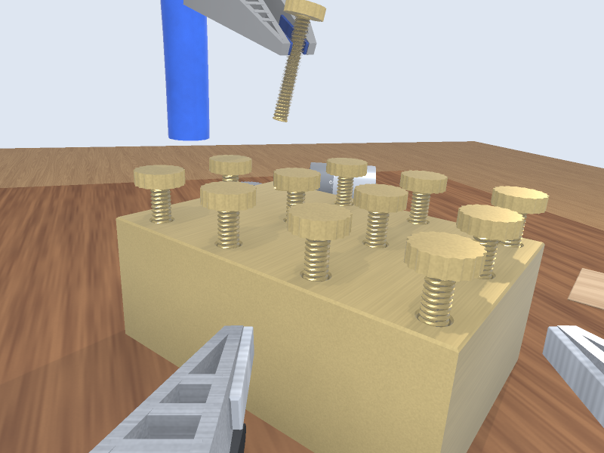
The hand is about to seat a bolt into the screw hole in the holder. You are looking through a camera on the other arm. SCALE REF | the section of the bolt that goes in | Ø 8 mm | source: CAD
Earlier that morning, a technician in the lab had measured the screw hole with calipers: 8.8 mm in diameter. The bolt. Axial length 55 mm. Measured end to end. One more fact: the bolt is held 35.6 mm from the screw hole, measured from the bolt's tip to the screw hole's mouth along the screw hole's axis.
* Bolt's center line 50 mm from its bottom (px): [303, 14]
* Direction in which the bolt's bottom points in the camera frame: [-0.24, 0.92, 0.31]
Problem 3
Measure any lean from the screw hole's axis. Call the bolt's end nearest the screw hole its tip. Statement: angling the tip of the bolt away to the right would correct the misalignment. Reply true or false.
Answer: true
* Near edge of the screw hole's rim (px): [282, 190]
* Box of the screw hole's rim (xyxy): [274, 186, 291, 190]
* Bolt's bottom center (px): [279, 120]
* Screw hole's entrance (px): [282, 188]
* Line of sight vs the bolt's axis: 83.7 degrees
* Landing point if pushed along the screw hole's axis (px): [277, 189]
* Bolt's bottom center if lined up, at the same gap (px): [285, 120]
